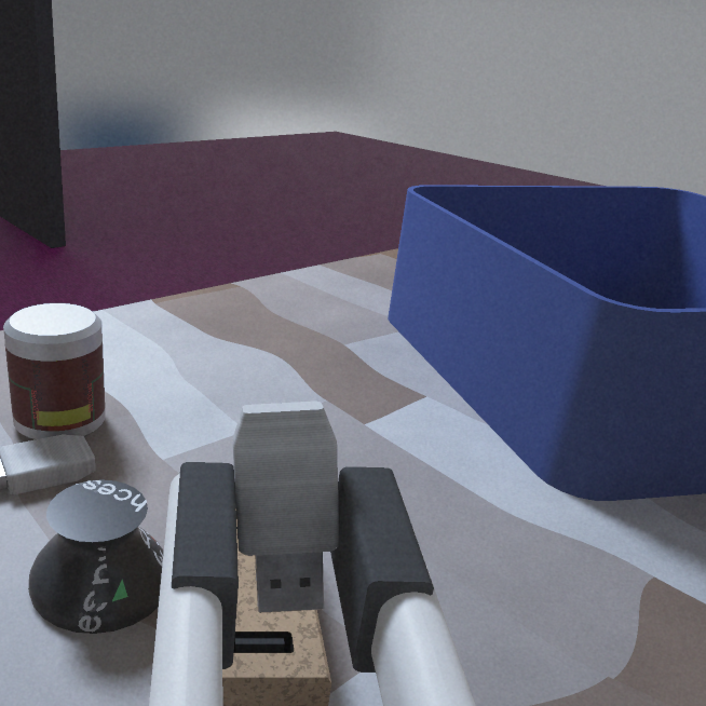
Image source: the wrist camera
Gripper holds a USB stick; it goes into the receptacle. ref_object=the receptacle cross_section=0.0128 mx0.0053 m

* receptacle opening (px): (260, 642)
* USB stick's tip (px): (290, 605)
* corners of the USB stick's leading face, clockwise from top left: (257, 600), (321, 597), (324, 610), (258, 613)
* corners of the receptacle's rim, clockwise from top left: (227, 631), (291, 631), (294, 652), (228, 652)
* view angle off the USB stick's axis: 60°
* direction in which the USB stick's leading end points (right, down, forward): [0.05, 0.98, 0.20]
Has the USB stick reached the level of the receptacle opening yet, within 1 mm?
no
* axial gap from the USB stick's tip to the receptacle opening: 12 mm
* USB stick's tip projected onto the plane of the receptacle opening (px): (285, 653)
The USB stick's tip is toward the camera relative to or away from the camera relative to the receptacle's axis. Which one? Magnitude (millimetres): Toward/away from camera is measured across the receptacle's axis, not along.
toward, 2 mm
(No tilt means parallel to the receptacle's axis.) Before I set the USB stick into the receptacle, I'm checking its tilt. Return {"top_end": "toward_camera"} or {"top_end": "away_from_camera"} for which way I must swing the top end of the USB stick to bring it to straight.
{"top_end": "toward_camera"}
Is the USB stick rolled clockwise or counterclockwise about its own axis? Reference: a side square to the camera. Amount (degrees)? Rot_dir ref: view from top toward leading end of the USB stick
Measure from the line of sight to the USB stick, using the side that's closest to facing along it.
counterclockwise, 4°
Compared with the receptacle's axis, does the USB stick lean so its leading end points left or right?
right
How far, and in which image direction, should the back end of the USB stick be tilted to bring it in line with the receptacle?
7° to the right
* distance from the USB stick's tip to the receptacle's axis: 5 mm
